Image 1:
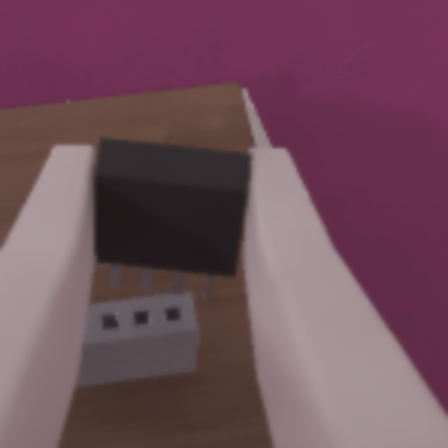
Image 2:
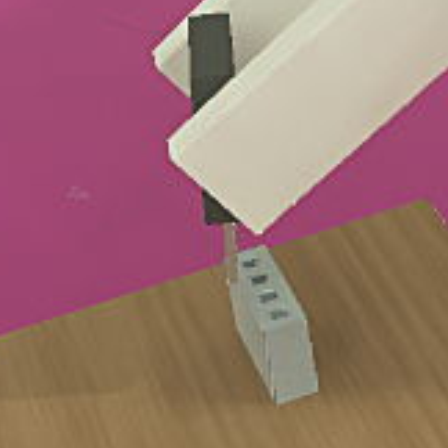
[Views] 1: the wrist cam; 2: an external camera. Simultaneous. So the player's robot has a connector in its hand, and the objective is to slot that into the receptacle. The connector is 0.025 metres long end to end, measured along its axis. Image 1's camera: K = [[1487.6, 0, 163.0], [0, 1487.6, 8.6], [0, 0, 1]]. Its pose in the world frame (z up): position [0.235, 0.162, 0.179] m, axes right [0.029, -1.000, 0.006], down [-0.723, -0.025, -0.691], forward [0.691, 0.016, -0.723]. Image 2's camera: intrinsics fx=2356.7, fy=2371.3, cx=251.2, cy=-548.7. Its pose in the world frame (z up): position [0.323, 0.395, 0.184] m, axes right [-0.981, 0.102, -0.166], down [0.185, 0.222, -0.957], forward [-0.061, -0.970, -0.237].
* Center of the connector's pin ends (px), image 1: x=162, y=288
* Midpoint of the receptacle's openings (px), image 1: x=125, y=319
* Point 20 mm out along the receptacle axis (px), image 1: x=123, y=210
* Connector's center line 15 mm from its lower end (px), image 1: x=169, y=216
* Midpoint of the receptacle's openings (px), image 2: x=263, y=287
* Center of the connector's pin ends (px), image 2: x=232, y=255
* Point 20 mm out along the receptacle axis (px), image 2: x=232, y=121
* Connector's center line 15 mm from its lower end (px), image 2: x=218, y=127
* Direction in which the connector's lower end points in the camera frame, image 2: [0.10, 0.98, 0.19]
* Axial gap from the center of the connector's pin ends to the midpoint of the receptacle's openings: 2.1 mm
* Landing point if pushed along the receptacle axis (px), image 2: x=236, y=271
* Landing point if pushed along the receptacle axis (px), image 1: x=162, y=299

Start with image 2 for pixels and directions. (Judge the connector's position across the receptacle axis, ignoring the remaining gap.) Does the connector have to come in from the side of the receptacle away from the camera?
Yes

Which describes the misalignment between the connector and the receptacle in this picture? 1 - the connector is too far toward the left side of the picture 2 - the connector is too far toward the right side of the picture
1

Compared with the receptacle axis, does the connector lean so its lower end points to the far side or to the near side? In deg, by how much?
3° to the near side

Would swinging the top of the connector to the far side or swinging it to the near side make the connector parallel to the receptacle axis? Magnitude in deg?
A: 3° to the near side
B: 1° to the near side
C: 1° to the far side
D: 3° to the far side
A

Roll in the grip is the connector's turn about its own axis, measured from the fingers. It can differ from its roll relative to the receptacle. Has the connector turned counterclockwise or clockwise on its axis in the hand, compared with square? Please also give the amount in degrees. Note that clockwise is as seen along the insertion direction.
5° clockwise

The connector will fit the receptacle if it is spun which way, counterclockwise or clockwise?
counterclockwise

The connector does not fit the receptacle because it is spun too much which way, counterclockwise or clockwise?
clockwise

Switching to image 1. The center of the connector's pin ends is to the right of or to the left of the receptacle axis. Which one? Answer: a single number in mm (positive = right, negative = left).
4.0

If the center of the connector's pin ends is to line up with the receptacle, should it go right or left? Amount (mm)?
4.0 mm left
